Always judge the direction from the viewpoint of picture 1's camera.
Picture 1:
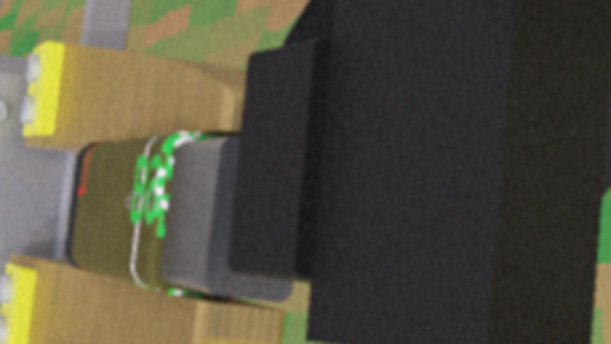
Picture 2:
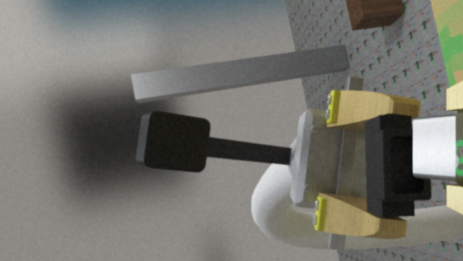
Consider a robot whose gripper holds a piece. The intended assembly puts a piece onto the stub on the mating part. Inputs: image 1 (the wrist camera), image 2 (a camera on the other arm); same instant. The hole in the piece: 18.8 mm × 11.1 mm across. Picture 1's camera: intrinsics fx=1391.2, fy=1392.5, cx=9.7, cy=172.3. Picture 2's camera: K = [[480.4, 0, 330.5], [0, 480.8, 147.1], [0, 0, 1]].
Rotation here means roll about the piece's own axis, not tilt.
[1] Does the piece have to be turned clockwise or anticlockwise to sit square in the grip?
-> anticlockwise
